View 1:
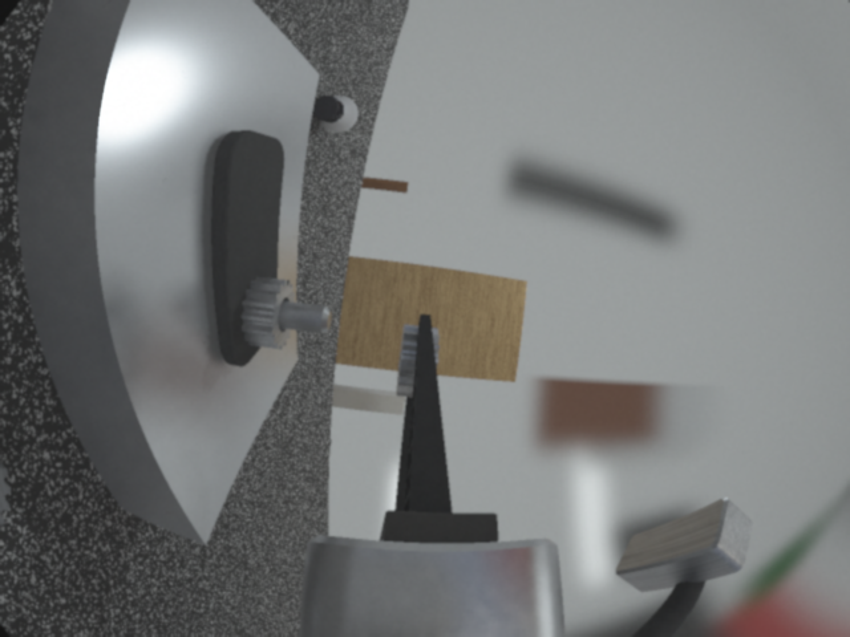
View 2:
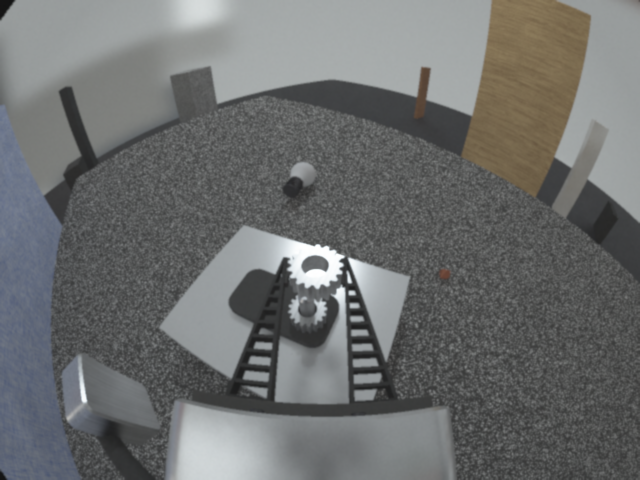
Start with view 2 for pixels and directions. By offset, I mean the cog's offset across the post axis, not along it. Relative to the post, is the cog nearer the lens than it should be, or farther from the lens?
Nearer

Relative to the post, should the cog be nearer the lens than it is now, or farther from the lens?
Farther

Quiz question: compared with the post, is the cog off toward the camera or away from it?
Toward it

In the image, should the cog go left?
Yes
